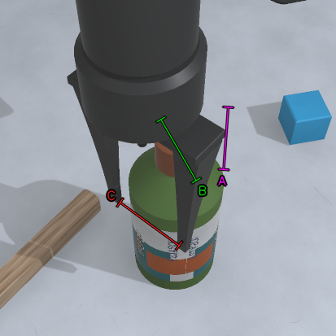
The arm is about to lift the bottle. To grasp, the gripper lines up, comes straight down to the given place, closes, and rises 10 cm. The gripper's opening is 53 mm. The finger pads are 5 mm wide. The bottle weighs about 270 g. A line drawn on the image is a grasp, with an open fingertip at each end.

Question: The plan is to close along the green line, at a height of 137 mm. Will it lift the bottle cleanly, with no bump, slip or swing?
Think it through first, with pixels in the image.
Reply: Open fingertips: [160, 119] and [196, 180]
Way in: clear.
The fingers overlap it by 12 mm from their tips.
Width at the pads: 27 mm
Once gripped, the pads press on it head-on.
Weight: about 270 g
Center of mass: [175, 213], 2 mm horizontally from the middle of where it's gripped
The pads can hold that.
Answer: Yes
